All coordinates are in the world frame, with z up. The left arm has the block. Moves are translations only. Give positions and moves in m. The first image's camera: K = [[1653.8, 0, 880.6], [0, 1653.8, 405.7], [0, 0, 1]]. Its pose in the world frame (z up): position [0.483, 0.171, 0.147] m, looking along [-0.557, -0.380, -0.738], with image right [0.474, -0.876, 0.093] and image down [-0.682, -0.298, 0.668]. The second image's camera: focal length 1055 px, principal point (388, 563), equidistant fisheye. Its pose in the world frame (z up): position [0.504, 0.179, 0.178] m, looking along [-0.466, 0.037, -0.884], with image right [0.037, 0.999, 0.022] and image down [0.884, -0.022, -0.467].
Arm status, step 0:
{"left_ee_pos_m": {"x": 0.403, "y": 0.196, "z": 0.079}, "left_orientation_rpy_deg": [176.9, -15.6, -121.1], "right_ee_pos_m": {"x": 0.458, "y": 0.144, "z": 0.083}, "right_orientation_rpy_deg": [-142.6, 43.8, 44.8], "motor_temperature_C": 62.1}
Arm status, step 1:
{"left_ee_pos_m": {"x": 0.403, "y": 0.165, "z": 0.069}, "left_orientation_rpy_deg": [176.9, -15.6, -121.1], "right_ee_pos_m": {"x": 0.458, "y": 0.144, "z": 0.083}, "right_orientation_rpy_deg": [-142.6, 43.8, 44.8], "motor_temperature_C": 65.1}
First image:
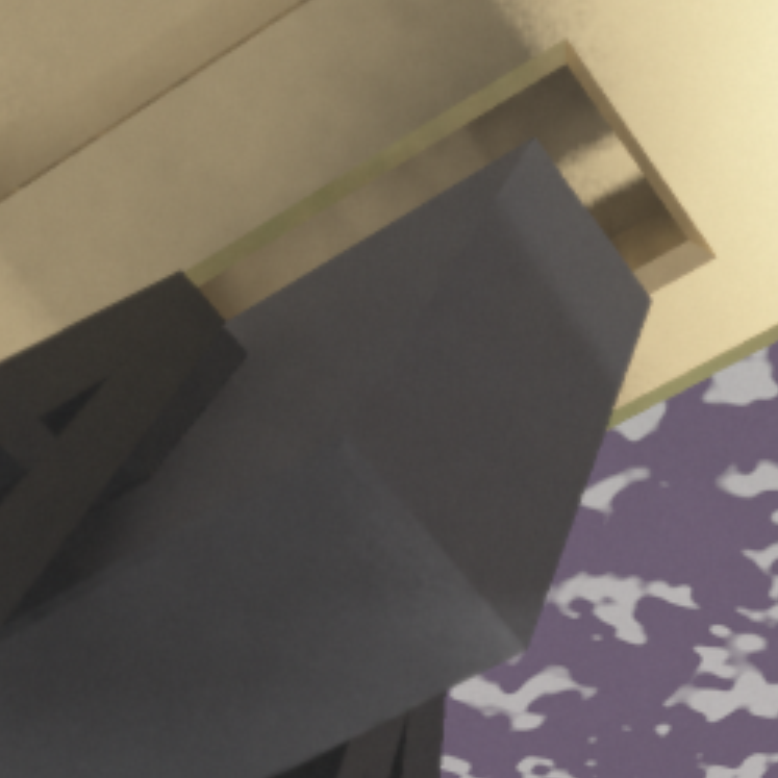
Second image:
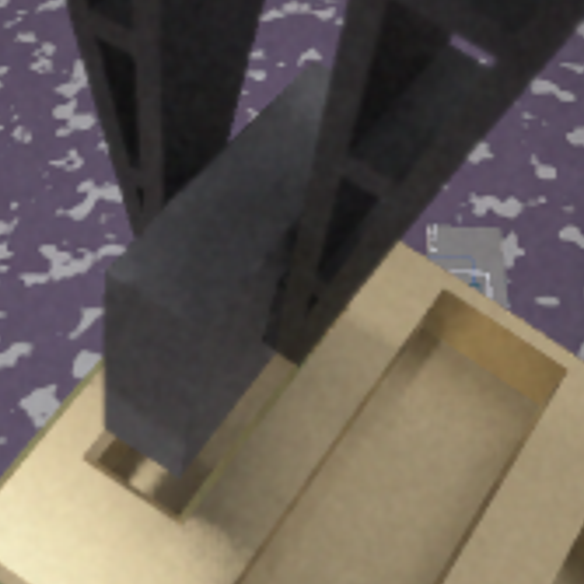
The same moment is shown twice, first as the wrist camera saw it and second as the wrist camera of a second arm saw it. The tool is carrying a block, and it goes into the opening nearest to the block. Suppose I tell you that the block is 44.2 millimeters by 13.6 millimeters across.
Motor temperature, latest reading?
65.1 C

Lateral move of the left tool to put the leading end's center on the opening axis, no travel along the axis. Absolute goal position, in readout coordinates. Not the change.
{"x": 0.403, "y": 0.165, "z": 0.069}
